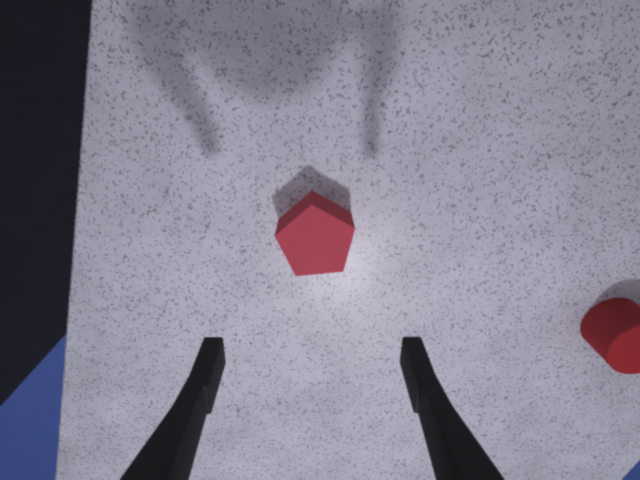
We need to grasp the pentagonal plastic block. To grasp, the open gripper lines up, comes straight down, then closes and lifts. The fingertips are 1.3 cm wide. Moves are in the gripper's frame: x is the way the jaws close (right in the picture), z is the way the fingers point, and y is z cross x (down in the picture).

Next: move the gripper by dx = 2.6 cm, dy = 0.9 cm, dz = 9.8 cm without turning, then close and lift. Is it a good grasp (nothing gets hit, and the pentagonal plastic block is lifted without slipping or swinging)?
No

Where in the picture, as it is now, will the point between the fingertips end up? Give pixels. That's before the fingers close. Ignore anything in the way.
[351, 265]

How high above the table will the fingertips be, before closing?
1.9 cm

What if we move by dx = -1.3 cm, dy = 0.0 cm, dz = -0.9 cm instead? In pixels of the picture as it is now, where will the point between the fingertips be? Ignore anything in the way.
[282, 364]

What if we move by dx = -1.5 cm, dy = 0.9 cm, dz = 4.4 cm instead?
[285, 312]

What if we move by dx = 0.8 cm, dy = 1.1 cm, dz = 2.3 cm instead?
[328, 337]

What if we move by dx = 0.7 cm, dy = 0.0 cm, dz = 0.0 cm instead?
[328, 350]
